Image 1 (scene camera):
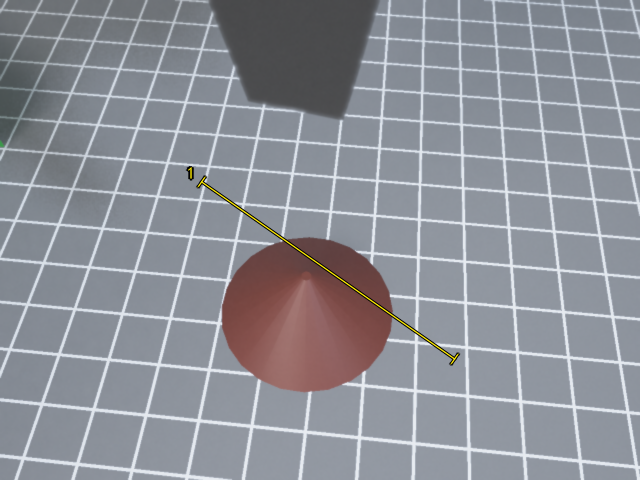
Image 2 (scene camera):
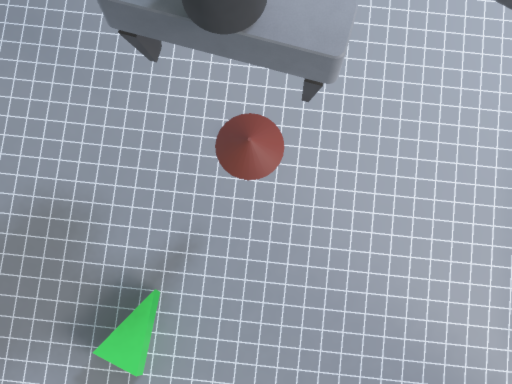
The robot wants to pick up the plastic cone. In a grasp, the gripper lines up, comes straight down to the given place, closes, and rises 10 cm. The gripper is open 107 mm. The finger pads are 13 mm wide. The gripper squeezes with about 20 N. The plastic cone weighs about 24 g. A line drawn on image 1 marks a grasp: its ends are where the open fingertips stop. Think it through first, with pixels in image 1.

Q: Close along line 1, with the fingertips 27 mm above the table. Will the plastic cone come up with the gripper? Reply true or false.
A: Open fingertips: [201, 181] and [454, 359]
Way in: clear.
Between the pads: nothing. They close 3 mm short of it.
Answer: false
